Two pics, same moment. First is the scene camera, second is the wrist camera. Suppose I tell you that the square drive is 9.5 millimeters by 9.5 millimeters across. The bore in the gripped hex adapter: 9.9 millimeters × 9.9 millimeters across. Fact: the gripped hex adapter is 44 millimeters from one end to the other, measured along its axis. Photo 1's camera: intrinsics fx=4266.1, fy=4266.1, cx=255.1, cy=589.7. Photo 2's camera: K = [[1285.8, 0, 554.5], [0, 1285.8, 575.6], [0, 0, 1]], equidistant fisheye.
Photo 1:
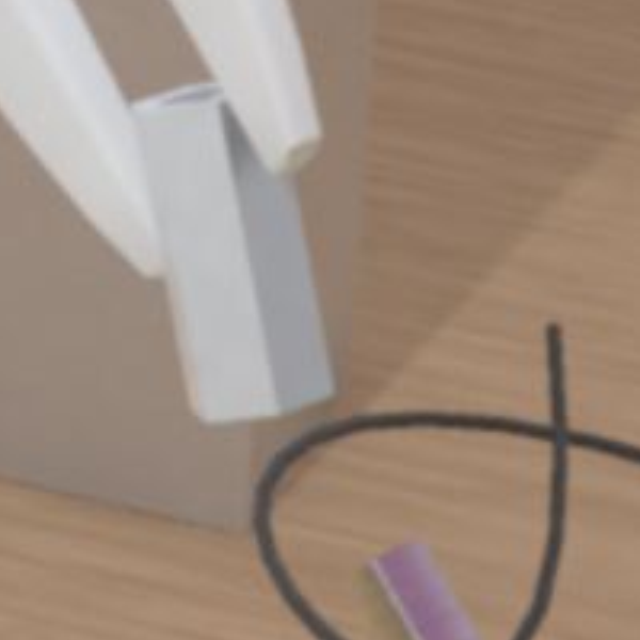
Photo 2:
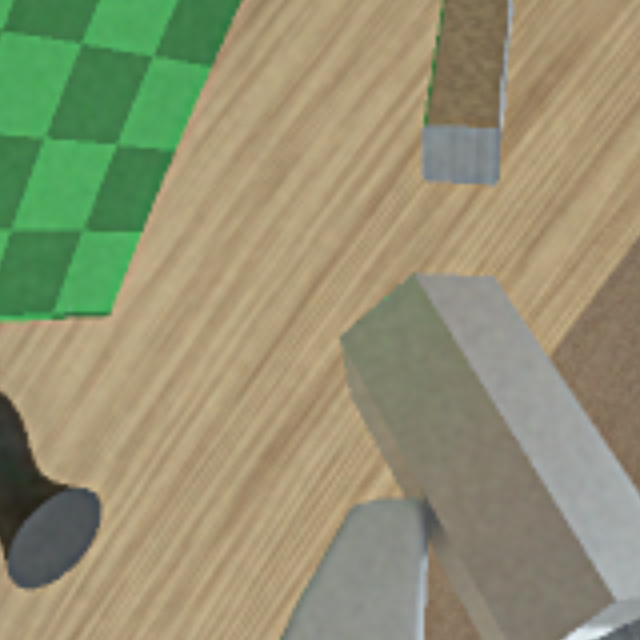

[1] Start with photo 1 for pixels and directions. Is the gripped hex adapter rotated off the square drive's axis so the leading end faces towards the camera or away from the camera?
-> Away
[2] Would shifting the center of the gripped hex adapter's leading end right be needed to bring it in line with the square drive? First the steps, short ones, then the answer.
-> Leading end at (263, 403), square drive at (381, 561)
Gap along the axis ≈ 27.4 mm
Pushed straight on, it lands at (360, 574)
Its miss has a component of 24.9 px left
Scale that way ≈ 7.27 px/mm
Offset = 24.9 / 7.27 = 3.4 mm
So: Yes
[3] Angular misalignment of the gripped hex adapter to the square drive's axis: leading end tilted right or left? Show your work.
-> Leading end at (263, 403)
30 mm back along its center line: (221, 193)
If it were straight, that would be at (158, 219)
The difference has a component of 67.5 px right
At about 7.24 px/mm, that's 67.5 / 7.24 = 9.3 mm
Its rear end leans asin(9.3 / 30) = 18° that way, so its leading end points left
So: Left
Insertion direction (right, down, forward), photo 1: [0.49, 0.86, -0.14]
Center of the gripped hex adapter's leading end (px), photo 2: (420, 336)
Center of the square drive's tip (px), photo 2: (461, 155)
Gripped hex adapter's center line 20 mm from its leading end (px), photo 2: (499, 468)
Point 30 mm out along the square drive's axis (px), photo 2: (441, 341)
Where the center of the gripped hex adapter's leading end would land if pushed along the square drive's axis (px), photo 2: (440, 168)
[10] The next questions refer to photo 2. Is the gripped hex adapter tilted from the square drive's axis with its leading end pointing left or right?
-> Left
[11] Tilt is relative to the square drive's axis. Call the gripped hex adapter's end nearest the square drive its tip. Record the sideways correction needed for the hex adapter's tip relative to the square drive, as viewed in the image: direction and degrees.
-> Right, 29°
